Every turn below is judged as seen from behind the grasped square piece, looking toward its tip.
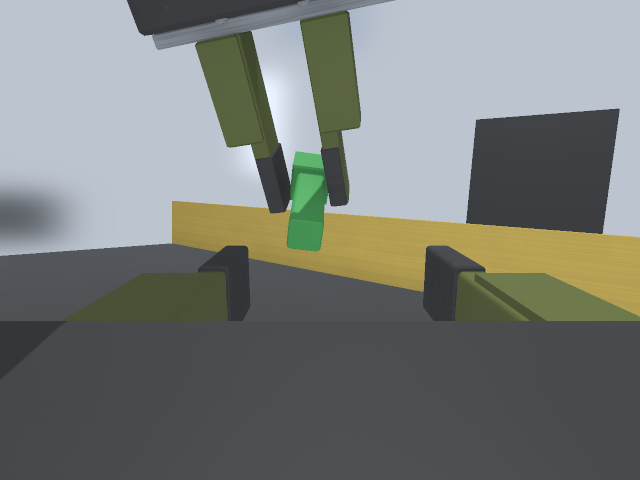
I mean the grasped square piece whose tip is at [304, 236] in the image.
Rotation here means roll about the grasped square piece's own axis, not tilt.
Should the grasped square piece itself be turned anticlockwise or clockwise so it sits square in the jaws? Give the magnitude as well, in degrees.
Clockwise, 18°
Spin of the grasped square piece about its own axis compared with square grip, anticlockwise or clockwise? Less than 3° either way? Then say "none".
Anticlockwise
